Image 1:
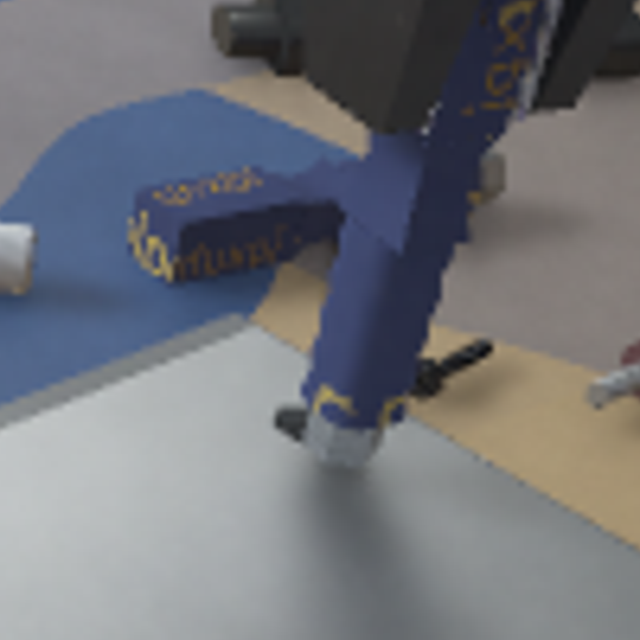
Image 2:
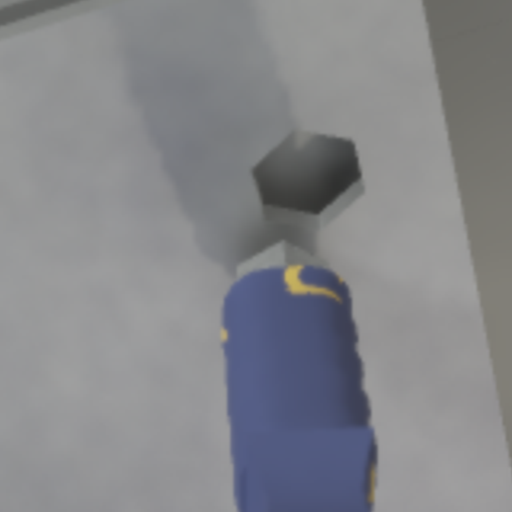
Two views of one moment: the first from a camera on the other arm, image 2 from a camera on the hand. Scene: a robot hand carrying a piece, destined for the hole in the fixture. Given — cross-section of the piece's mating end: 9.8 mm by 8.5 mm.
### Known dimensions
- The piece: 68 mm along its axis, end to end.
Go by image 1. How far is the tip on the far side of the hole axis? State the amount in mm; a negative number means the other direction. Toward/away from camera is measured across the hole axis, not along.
-8

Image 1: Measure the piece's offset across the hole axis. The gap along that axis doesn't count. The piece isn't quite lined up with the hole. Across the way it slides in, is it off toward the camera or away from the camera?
toward

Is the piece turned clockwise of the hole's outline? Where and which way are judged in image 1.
Yes.

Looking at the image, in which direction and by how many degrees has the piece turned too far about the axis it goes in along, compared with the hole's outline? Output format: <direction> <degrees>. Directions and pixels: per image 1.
clockwise 14

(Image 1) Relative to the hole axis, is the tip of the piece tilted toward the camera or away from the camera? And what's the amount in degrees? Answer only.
0°

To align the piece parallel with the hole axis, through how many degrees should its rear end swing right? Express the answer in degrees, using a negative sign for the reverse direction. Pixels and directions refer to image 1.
0
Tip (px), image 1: (340, 447)
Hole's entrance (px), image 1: (310, 424)
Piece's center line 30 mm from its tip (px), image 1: (398, 235)
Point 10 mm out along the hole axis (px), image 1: (327, 359)
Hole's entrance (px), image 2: (308, 180)
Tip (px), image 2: (281, 283)
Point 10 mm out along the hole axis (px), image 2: (317, 237)
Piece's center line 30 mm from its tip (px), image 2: (305, 481)
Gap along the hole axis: 3 mm
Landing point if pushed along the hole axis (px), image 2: (279, 268)
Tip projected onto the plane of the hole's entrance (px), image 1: (335, 465)
